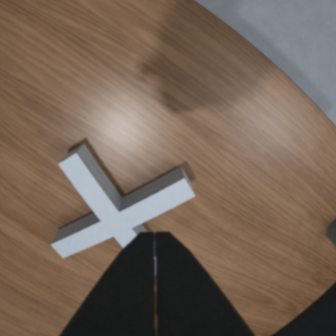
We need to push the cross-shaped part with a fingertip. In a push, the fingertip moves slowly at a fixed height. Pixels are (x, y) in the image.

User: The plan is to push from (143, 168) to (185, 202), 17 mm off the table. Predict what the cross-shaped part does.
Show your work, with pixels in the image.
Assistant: In the image, it goes mostly right.
The center of mass is at (117, 216).
The push's line passes above the center of mass.
Pushing right, above the center of mass, turns it clockwise.
Answer: It slides, and turns clockwise by about 25° (seen from above).
